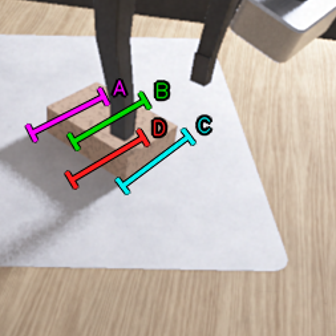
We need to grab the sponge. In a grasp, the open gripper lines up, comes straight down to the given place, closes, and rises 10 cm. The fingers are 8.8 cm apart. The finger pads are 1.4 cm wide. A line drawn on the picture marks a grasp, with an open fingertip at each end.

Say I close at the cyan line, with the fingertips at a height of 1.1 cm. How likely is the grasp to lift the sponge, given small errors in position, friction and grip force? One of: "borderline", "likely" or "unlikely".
unlikely
